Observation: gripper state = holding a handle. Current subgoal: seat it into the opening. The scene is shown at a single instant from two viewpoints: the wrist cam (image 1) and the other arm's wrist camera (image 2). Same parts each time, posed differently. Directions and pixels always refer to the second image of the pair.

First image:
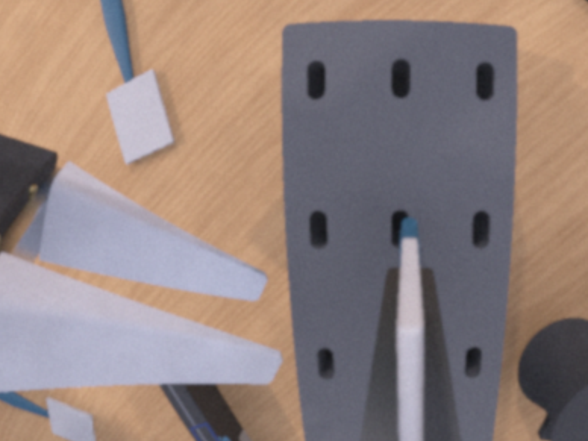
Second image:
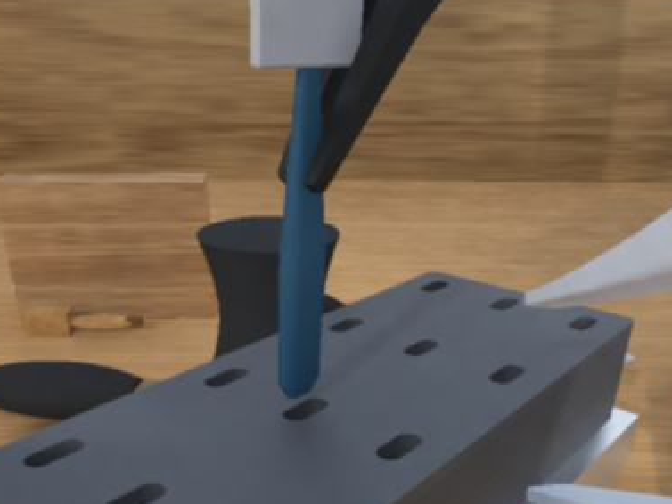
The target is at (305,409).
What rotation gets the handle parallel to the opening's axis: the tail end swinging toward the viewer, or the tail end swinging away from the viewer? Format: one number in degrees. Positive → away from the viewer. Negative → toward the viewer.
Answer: +1

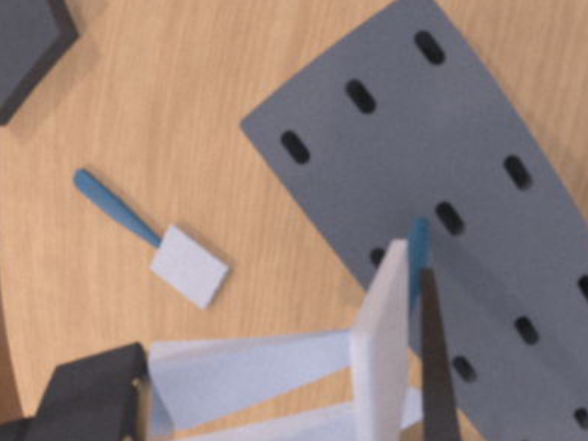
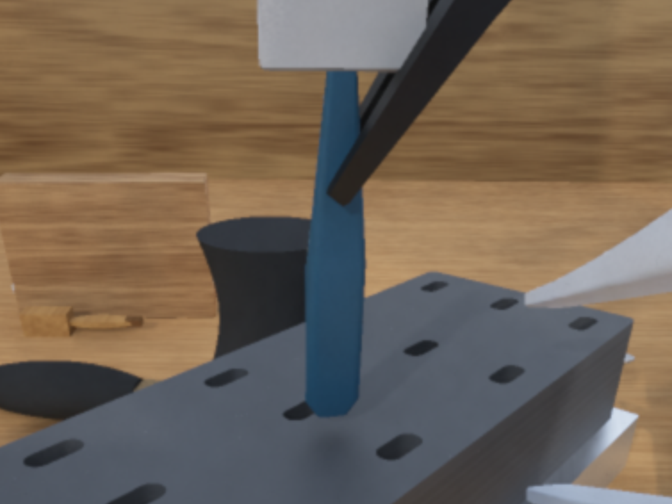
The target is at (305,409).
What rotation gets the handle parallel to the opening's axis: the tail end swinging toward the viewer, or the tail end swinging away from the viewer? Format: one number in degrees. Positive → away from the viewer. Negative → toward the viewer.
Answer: +3
